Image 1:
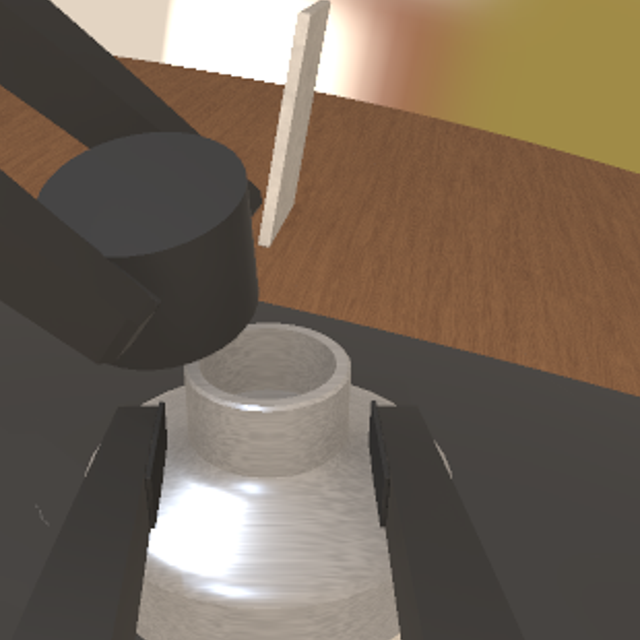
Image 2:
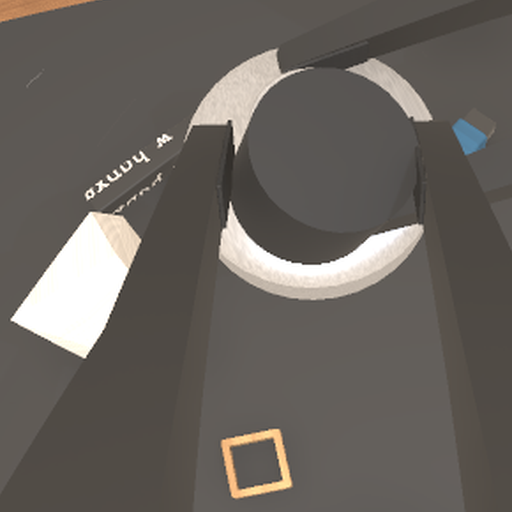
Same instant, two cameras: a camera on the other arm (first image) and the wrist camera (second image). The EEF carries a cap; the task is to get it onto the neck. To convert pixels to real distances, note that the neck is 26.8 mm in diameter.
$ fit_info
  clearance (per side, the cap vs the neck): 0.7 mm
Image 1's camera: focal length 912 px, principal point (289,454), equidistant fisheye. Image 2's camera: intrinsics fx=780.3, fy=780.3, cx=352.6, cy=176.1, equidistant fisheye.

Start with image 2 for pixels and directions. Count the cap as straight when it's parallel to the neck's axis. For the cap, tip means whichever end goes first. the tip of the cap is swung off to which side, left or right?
left
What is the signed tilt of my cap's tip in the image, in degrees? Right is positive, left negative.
-15.6°
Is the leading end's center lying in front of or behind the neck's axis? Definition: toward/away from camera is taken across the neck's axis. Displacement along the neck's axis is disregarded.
in front
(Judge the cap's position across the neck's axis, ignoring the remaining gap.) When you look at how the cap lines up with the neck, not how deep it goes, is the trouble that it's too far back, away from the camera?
No
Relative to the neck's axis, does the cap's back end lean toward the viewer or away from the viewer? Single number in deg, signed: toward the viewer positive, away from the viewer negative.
-0.4
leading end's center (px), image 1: (162,301)
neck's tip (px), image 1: (267,361)
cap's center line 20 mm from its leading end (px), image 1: (142,202)
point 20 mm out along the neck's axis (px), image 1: (267,246)
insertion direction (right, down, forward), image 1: [-0.01, 0.80, 0.60]
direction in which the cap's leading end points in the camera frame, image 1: [0.06, 0.62, 0.79]
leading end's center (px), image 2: (305,189)
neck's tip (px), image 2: (309,121)
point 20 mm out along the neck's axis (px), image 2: (306,79)
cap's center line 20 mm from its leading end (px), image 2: (332,152)
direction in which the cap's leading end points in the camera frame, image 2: [-0.29, 0.35, 0.89]
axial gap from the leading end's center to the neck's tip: 7.5 mm
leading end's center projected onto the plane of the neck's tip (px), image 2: (306,201)
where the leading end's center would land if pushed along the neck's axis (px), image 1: (165,341)
